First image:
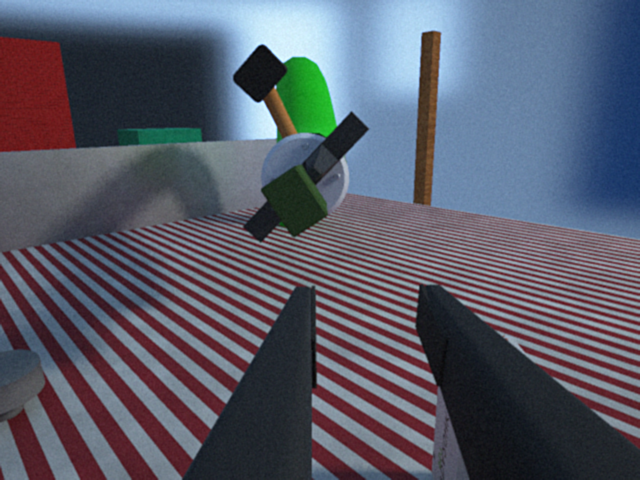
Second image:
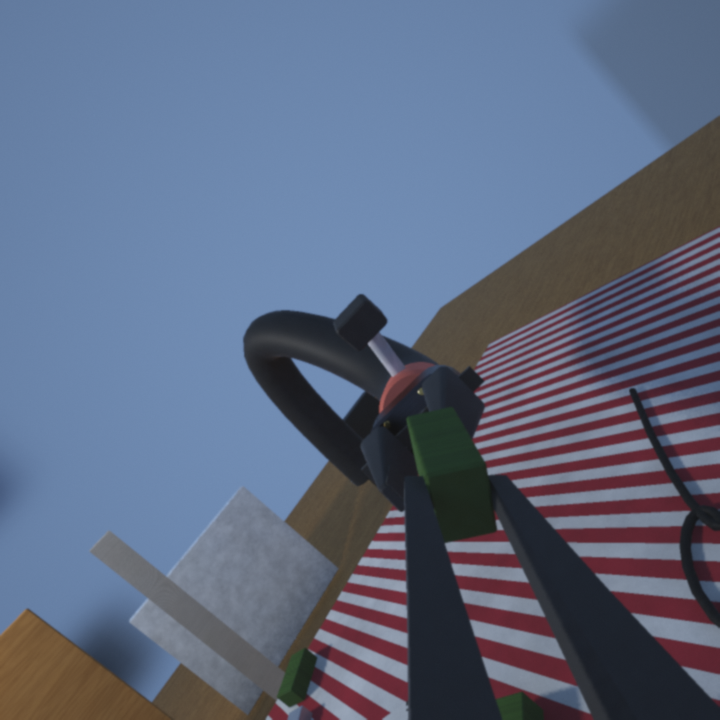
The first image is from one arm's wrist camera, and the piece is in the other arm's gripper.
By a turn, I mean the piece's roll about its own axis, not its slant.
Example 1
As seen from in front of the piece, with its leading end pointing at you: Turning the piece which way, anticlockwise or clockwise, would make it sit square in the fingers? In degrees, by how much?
13° anticlockwise
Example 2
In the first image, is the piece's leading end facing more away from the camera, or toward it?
Toward
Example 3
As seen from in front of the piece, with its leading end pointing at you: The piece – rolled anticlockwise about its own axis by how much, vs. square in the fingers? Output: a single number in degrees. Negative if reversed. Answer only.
-13
